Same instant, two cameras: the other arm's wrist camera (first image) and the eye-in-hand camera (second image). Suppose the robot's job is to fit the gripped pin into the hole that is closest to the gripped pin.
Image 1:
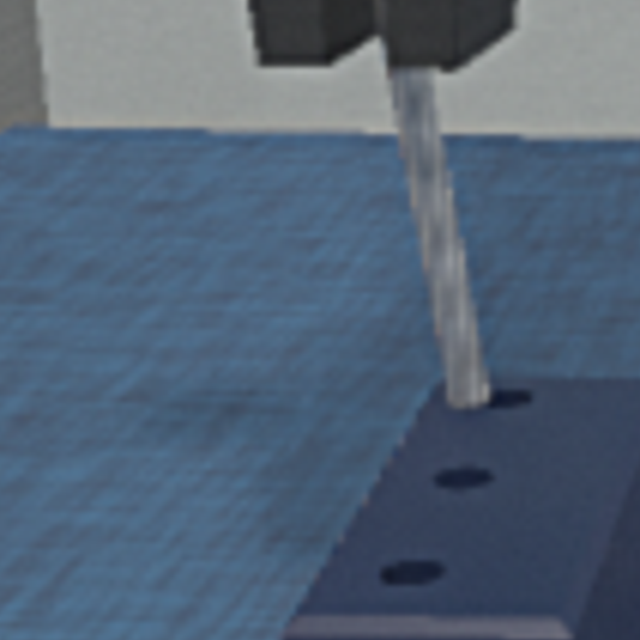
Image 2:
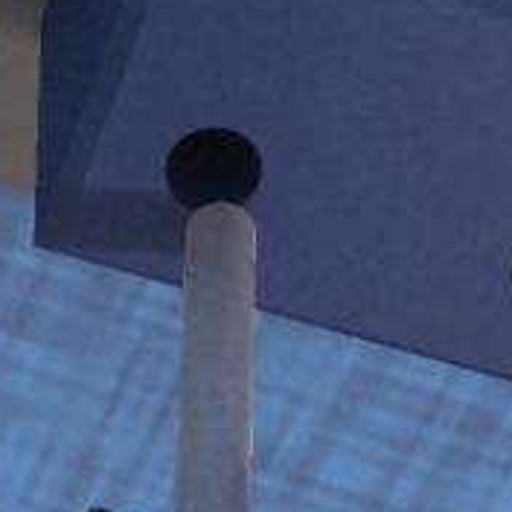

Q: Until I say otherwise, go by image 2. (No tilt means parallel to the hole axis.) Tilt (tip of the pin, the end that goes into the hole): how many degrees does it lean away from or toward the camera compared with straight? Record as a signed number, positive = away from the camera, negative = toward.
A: -6°

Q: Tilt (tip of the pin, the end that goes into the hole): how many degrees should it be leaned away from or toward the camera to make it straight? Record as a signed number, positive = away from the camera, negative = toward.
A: 6°

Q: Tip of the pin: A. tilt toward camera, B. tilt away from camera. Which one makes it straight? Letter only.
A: B

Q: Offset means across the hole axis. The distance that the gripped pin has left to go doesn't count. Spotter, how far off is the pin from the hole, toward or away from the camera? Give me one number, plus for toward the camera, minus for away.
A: -4.4 mm

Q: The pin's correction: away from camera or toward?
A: Toward the camera.

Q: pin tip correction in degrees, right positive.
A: -4
